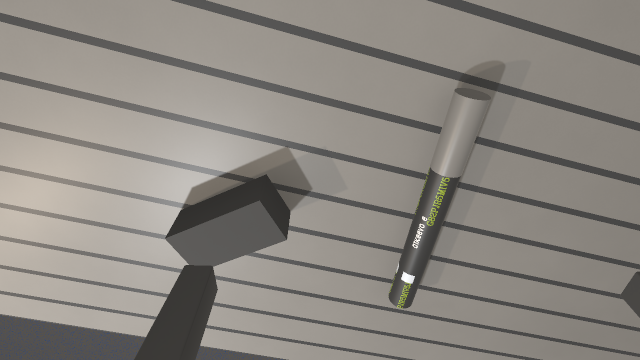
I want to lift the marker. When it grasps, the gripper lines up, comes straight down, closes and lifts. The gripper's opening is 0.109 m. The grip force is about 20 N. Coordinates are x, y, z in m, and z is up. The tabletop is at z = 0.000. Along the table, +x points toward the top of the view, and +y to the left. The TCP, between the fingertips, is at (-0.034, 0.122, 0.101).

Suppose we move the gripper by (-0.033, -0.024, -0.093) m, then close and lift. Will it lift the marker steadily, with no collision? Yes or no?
Yes

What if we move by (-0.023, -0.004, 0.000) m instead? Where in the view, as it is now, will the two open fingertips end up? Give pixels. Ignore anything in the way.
(240, 331) and (605, 336)

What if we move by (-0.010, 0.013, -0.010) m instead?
(185, 274) and (544, 279)

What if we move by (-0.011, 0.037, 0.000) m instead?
(88, 303) and (476, 309)

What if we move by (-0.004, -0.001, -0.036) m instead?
(245, 207) and (551, 211)

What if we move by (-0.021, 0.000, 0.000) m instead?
(226, 327) and (595, 332)

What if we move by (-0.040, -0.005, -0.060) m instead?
(273, 241) and (506, 244)
